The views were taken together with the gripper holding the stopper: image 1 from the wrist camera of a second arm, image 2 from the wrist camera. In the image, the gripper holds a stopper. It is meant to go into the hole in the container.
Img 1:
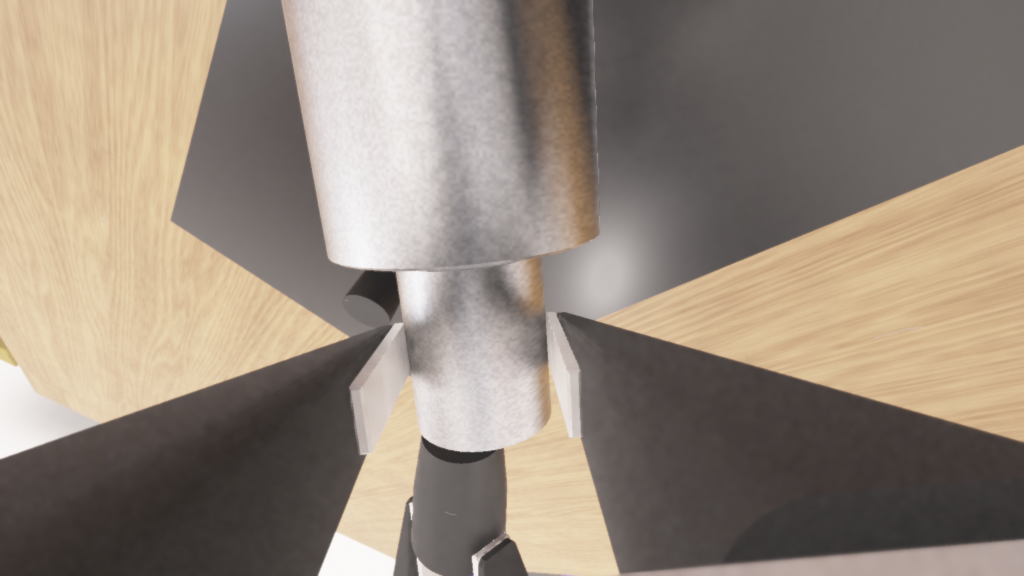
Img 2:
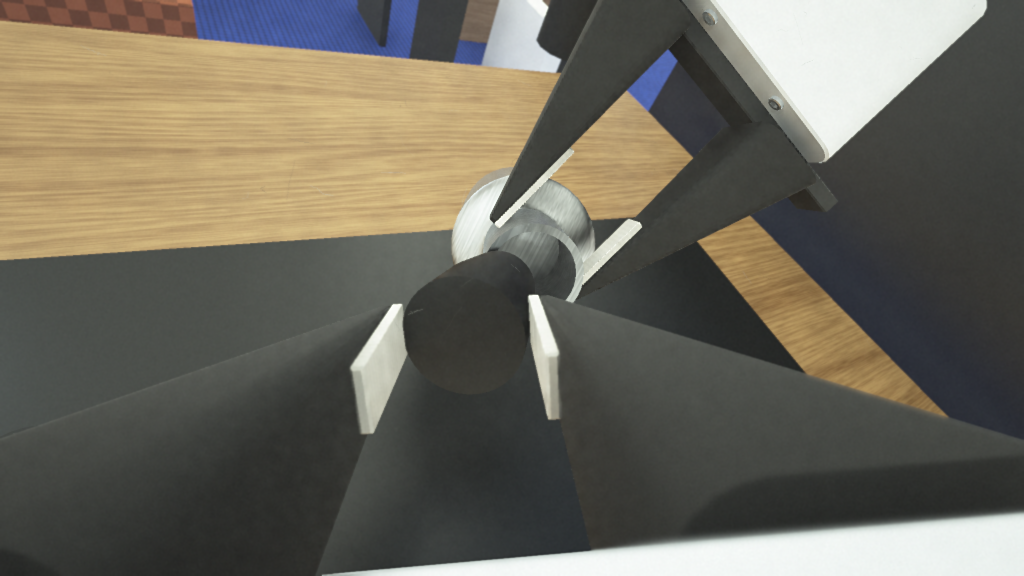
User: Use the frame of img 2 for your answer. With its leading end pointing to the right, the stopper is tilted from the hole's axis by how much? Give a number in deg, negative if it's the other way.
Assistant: 13
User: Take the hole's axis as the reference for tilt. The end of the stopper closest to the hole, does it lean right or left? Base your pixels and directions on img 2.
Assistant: It leans right.
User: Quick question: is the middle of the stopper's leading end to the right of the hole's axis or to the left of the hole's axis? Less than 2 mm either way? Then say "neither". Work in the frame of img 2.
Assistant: Left
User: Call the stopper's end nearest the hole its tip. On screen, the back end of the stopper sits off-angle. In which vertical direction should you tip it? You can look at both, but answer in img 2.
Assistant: Up
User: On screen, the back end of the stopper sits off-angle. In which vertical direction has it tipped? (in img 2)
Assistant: Down
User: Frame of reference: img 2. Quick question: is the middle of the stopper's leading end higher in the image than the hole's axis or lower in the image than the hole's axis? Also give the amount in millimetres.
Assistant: Lower, 0.8 mm
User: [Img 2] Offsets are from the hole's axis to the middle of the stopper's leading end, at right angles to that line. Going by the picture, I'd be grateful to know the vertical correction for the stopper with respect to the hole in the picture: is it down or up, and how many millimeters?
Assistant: Up, 0.8 mm
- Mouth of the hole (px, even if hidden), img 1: (485, 412)
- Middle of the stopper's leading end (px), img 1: (462, 433)
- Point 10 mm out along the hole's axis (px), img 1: (488, 447)
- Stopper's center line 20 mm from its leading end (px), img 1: (460, 486)
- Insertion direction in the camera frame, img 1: [-0.08, -0.96, -0.26]
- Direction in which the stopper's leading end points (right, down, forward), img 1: [0.07, -0.90, -0.42]
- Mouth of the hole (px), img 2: (533, 274)
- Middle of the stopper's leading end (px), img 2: (498, 286)
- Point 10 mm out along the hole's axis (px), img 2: (536, 282)
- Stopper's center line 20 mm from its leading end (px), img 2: (483, 308)
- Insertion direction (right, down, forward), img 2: [-0.05, -0.28, 0.96]
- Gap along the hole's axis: 10.5 mm
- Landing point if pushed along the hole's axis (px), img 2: (498, 277)
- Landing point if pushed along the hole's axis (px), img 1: (458, 398)
